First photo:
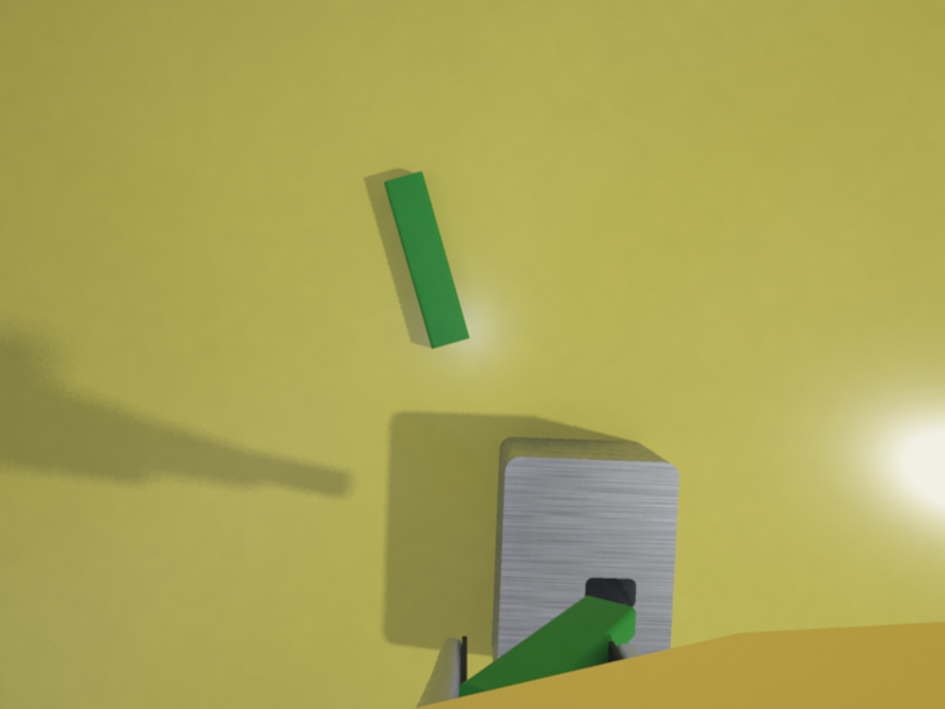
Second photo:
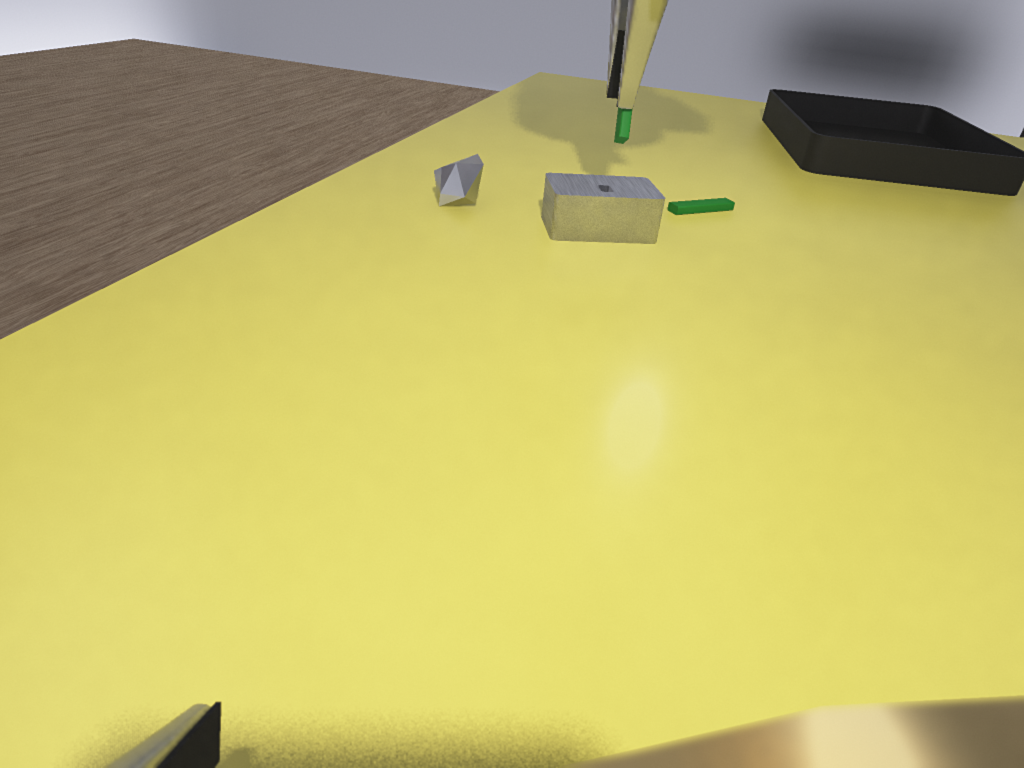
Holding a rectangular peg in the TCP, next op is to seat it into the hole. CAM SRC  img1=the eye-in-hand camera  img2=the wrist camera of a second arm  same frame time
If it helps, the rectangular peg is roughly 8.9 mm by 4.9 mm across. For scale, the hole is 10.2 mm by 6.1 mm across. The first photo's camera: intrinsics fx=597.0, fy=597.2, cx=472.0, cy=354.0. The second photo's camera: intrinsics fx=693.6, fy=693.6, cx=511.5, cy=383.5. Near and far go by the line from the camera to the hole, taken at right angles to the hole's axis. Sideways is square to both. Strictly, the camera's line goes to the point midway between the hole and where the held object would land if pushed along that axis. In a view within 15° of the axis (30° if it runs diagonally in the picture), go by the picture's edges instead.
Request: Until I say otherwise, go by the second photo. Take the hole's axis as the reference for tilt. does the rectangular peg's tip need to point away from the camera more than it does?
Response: yes
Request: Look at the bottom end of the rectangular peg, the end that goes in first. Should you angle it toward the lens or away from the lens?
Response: away
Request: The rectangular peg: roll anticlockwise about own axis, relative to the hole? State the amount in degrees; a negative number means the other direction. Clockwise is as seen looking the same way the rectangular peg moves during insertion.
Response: 0
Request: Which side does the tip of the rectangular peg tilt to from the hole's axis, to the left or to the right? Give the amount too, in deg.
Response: right, 2°
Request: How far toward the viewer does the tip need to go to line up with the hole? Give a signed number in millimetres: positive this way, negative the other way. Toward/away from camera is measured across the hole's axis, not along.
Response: 6.9
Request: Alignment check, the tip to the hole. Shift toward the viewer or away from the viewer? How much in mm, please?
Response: toward, 6.9 mm
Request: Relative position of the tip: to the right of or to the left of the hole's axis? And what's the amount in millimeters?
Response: right, 3.8 mm
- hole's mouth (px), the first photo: (610, 593)
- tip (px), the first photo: (608, 616)
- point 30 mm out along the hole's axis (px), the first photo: (658, 682)
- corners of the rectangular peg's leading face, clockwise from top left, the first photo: (582, 594), (636, 607), (634, 639), (581, 624)
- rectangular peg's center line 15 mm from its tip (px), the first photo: (574, 646)
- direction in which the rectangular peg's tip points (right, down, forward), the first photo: [0.52, 0.09, 0.85]
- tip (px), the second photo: (621, 140)
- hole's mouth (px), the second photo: (605, 188)
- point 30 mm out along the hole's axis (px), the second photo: (615, 122)
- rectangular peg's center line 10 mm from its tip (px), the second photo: (623, 118)
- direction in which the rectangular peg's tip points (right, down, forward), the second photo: [-0.12, 0.99, 0.01]
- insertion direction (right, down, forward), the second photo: [-0.08, 0.84, 0.54]
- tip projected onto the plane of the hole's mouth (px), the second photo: (614, 185)
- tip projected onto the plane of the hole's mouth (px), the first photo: (583, 564)
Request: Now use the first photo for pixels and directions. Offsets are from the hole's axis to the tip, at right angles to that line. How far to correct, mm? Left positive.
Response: -2.3 mm
